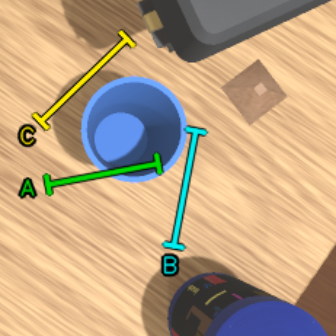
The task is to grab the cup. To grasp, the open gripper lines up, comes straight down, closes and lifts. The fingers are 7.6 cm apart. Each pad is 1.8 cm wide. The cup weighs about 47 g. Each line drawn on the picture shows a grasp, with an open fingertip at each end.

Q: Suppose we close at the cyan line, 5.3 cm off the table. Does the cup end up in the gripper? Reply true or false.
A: false
